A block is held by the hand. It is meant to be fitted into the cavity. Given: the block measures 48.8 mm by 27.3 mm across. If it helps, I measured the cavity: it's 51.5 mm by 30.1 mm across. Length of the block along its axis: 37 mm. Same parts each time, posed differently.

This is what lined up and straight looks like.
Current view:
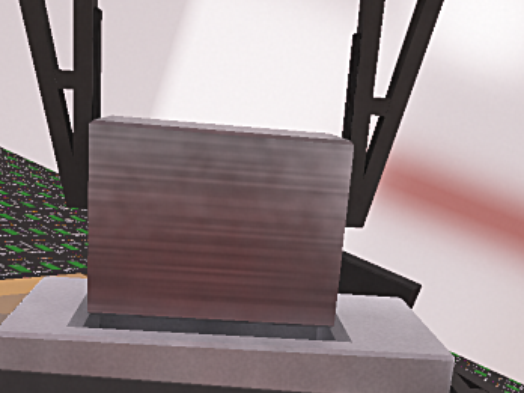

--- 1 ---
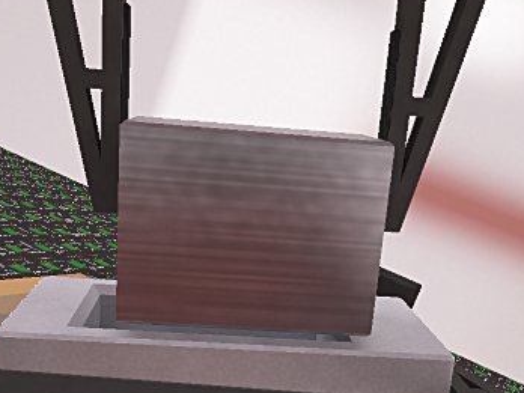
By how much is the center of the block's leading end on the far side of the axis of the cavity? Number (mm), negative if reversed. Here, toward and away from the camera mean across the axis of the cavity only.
-6.1
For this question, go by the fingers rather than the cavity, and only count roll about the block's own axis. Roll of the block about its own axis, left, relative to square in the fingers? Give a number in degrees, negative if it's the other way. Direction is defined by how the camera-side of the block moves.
0
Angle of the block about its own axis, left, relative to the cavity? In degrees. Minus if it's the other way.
0
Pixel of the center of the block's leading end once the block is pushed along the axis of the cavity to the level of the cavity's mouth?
x=241, y=320
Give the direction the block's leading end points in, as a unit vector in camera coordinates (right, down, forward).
[-0.08, 0.95, 0.30]

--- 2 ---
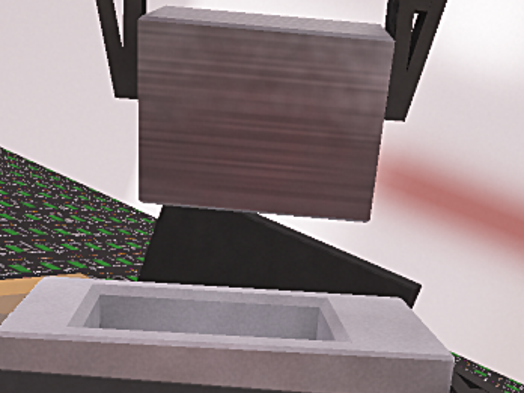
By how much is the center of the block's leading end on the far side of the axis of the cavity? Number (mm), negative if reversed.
15.4
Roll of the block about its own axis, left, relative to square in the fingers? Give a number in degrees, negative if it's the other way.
12
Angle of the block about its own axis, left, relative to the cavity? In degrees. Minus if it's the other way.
6
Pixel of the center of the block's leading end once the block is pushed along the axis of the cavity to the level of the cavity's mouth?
x=250, y=295
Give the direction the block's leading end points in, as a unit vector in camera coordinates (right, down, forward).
[-0.08, 0.89, 0.46]

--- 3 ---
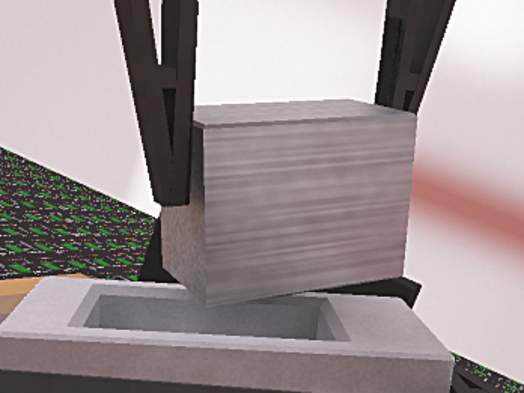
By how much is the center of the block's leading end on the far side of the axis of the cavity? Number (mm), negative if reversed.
14.7
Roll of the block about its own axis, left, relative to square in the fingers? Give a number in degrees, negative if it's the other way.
9
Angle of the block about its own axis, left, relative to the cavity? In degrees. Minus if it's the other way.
-22
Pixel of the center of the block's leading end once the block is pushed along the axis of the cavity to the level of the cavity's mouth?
x=280, y=298
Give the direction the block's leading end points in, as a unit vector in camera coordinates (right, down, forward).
[-0.02, 0.91, 0.40]

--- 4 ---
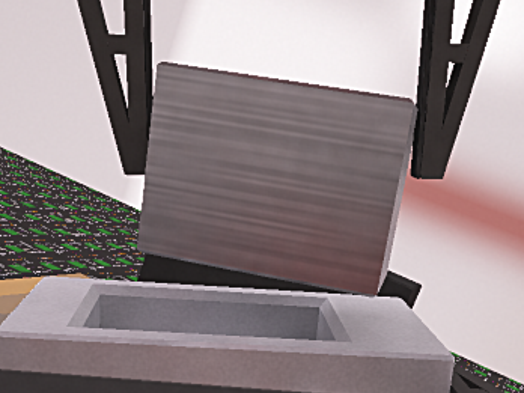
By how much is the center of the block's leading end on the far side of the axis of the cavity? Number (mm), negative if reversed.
0.4
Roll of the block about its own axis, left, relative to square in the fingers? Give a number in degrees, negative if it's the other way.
17
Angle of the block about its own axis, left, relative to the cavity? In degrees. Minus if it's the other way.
17
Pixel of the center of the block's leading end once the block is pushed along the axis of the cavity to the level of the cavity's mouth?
x=264, y=313
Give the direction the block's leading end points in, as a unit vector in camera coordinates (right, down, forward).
[-0.15, 0.95, 0.26]

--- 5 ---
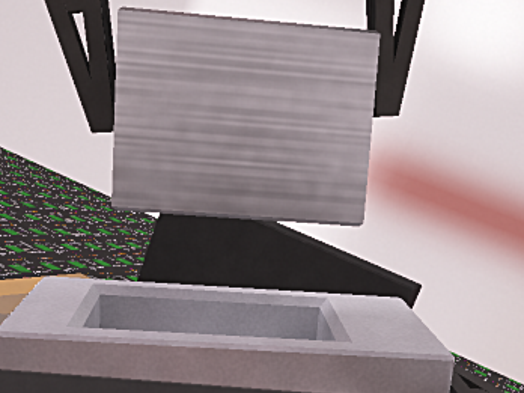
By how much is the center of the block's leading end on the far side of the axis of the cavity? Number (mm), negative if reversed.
2.0
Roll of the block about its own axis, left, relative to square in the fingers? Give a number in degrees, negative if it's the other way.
-1
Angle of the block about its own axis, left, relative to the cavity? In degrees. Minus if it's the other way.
0
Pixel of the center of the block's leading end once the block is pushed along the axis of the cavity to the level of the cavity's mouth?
x=230, y=309
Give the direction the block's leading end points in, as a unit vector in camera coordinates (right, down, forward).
[-0.07, 0.98, 0.16]

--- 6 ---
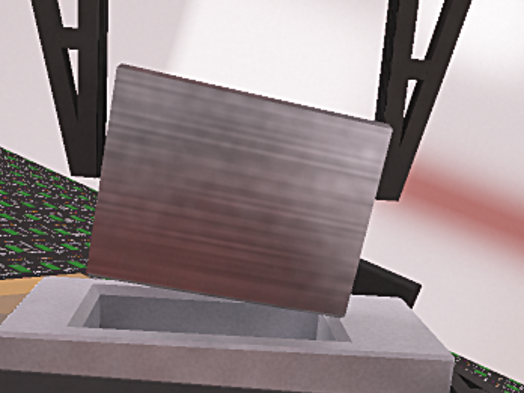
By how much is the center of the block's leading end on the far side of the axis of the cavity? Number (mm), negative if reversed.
-8.3
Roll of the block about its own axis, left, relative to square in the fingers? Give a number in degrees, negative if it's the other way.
-6
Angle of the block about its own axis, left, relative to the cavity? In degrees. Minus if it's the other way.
-5
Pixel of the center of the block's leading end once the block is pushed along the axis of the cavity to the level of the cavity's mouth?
x=211, y=321
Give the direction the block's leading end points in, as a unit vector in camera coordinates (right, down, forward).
[-0.21, 0.93, 0.29]

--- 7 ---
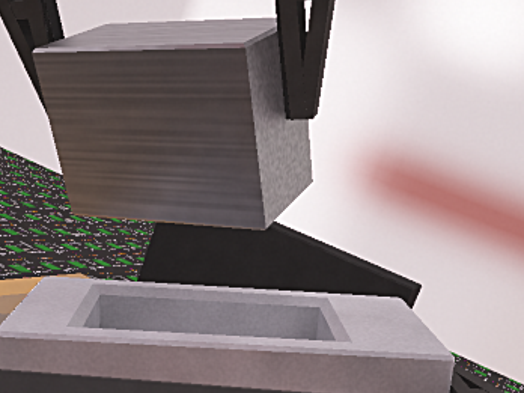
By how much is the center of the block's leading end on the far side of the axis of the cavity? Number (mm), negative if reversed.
19.4
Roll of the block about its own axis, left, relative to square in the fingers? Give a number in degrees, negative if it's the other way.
7
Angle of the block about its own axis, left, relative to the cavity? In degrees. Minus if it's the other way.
28
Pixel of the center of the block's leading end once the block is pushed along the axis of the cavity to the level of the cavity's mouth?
x=189, y=286
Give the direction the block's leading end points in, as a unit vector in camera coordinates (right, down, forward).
[0.10, 0.85, 0.51]
